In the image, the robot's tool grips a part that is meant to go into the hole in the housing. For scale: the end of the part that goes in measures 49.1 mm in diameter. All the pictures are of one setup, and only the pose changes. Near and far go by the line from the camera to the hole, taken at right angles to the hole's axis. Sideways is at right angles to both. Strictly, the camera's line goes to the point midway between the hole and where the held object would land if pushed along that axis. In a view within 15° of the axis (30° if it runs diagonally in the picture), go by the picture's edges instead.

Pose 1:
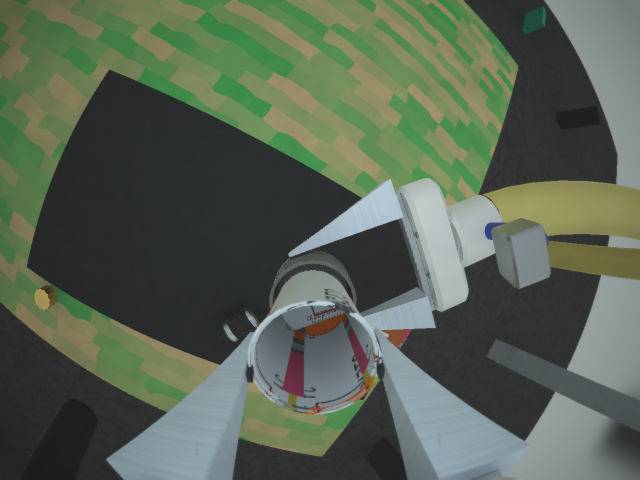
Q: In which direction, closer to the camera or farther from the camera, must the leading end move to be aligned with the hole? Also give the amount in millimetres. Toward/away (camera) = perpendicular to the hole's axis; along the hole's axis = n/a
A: 0 mm

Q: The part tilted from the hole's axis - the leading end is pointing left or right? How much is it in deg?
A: 0.0°

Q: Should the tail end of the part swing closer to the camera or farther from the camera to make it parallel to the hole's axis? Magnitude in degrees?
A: 0.0°

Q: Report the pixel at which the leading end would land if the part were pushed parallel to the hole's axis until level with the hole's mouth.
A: x=312, y=303

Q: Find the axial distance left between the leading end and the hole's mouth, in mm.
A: 1

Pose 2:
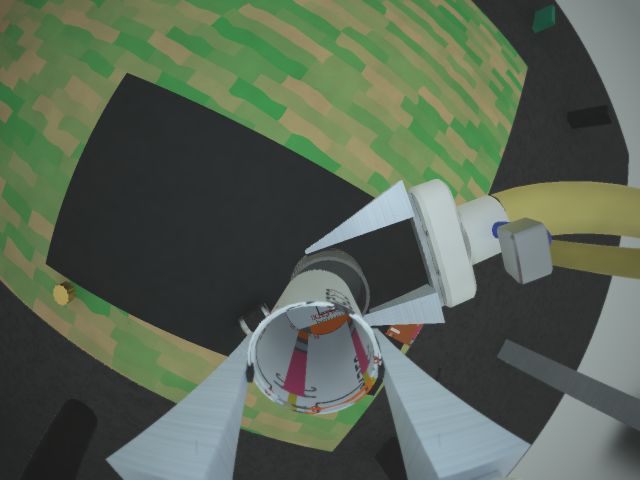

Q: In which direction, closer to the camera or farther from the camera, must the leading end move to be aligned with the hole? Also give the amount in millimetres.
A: 0 mm

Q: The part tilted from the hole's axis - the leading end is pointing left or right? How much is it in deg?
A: 0.0°

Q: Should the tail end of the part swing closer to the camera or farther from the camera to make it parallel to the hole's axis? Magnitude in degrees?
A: 0.3° closer

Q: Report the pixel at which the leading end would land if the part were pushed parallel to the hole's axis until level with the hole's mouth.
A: x=317, y=298

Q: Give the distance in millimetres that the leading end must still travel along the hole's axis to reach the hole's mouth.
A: Unclear at this size: probably 3 to 25 mm. A closer look would help.

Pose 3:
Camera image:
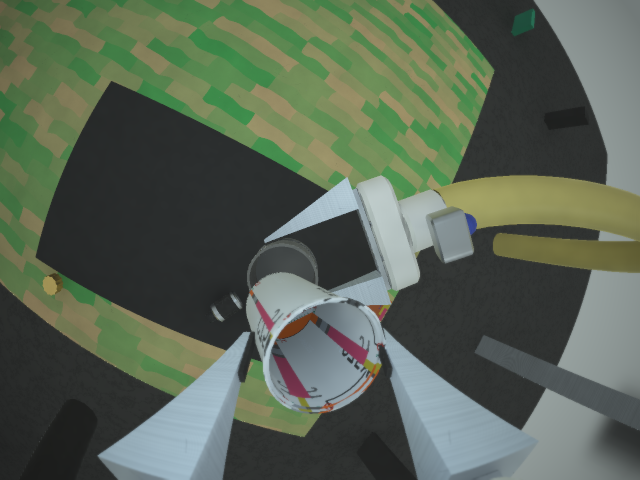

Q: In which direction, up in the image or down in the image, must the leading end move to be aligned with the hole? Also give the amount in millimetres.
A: 8 mm up

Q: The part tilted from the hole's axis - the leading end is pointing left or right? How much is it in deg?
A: 18.5° left

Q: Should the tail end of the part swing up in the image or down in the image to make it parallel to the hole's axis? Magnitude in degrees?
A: 0.9° down

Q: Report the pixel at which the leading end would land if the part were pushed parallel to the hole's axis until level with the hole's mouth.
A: x=285, y=288

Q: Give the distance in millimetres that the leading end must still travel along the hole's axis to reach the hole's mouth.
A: Unclear from nearly end-on: probably 39 to 64 mm. A side view would help.

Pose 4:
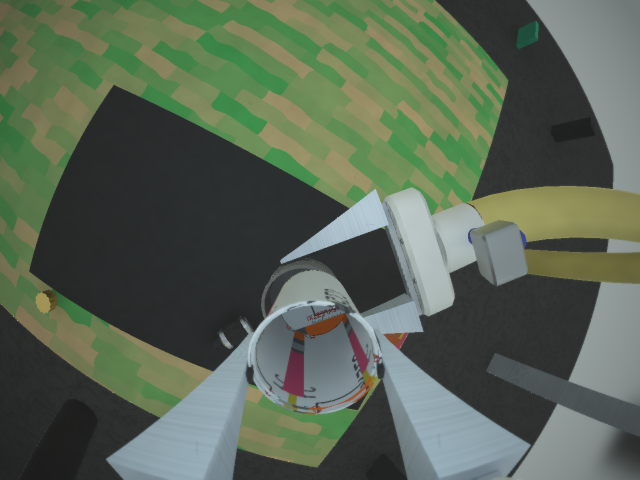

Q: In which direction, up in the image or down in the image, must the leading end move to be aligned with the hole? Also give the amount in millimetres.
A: 5 mm down

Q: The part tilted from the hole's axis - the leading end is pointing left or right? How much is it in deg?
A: 0.3° right

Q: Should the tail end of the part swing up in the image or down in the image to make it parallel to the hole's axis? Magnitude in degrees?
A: 3.8° up

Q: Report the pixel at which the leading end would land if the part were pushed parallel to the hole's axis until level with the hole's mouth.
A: x=312, y=300

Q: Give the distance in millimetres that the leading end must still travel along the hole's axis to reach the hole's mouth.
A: Unclear from nearly end-on: probably 1 to 23 mm. A side view would help.

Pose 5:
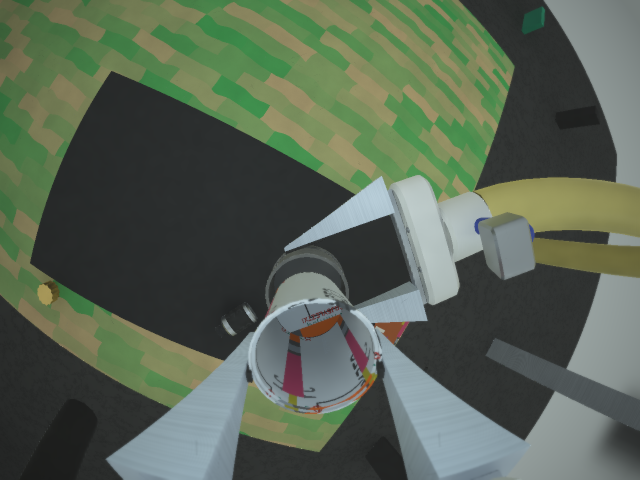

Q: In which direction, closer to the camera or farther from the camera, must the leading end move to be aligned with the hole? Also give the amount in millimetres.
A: 5 mm closer

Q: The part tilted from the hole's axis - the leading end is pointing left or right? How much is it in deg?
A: 2.7° left

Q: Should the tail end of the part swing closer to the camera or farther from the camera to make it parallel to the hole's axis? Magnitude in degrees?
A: 1.6° farther

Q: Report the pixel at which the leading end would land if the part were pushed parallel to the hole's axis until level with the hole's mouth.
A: x=308, y=301

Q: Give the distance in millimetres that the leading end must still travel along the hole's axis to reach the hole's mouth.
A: Unclear at this size: probably 1 to 23 mm. A closer look would help.

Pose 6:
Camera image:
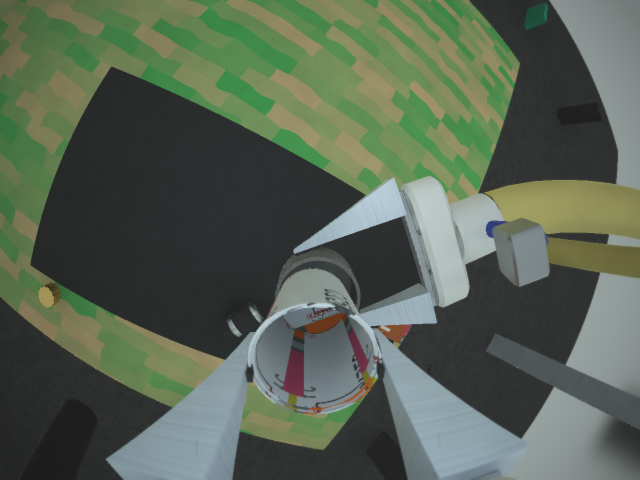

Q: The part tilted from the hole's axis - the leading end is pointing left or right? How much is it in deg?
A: 0.0°

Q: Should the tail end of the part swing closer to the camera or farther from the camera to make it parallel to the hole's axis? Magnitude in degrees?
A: 0.0°

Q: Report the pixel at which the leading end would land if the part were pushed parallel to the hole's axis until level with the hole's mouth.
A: x=312, y=299

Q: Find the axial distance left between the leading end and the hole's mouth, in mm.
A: 6

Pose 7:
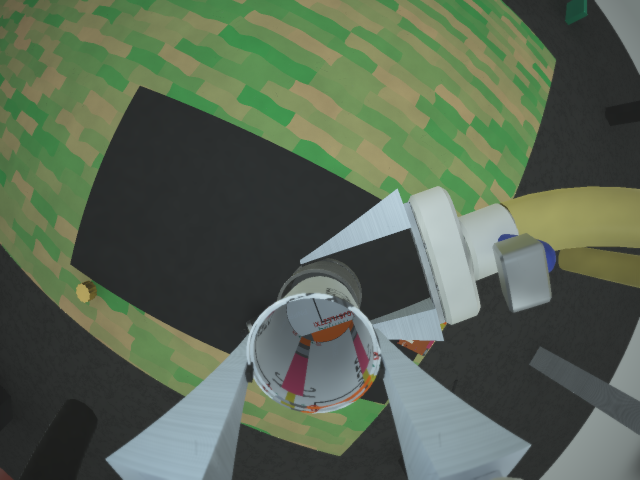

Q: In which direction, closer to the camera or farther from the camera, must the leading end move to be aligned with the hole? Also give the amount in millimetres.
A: 4 mm farther

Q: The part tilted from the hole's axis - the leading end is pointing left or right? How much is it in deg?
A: 3.9° left

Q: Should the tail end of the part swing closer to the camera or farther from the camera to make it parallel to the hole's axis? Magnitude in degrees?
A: 7.6° farther

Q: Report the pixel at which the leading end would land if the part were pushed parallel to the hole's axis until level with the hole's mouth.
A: x=321, y=306

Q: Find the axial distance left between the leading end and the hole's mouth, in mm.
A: 9

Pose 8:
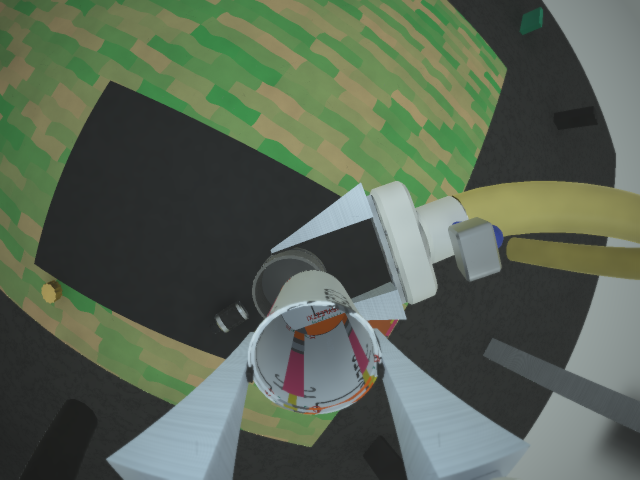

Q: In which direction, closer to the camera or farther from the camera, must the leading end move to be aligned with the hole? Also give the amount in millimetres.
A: 2 mm farther

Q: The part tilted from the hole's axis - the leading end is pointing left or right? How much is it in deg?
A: 0.0°

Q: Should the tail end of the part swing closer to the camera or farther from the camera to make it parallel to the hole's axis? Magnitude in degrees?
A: 0.0°

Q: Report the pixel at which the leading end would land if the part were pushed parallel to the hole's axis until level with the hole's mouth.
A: x=312, y=293

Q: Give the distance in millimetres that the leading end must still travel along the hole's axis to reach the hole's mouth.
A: Unclear at this size: probably 16 to 40 mm. A closer look would help.
